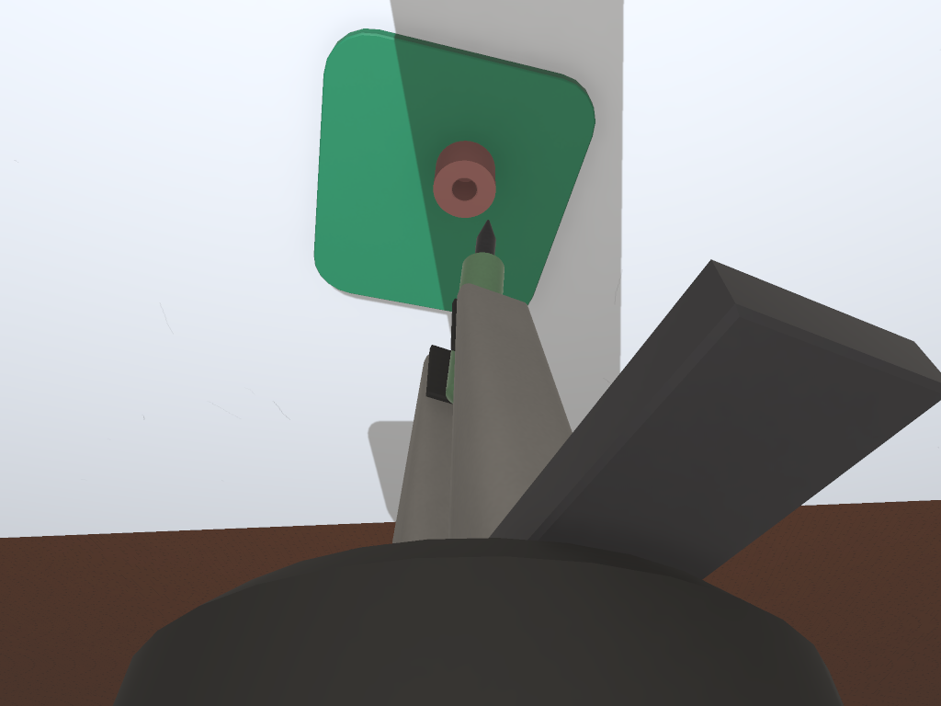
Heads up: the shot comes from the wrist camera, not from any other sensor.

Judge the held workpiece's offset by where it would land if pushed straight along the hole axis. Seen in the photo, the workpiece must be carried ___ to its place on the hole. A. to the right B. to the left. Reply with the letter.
B

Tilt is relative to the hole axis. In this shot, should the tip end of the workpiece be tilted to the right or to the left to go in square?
It should be tilted to the left.

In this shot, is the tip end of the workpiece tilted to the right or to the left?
It's tilted to the right.

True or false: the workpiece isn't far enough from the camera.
False

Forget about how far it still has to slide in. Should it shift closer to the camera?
Yes

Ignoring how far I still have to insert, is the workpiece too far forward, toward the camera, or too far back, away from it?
It's too far back.

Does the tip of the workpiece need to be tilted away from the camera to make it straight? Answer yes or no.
yes

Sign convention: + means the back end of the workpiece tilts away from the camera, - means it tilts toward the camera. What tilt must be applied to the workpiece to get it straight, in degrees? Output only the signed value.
-9

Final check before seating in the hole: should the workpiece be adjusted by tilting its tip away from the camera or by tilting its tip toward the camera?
It should be adjusted by tilting its tip 9° away from the camera.
